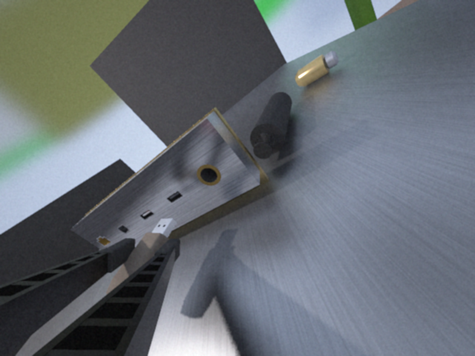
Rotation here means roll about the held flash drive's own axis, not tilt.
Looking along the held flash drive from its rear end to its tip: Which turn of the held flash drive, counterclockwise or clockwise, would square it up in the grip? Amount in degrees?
Clockwise, 30 degrees
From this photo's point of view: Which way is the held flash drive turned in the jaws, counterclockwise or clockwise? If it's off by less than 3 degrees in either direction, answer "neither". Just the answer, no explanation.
Counterclockwise
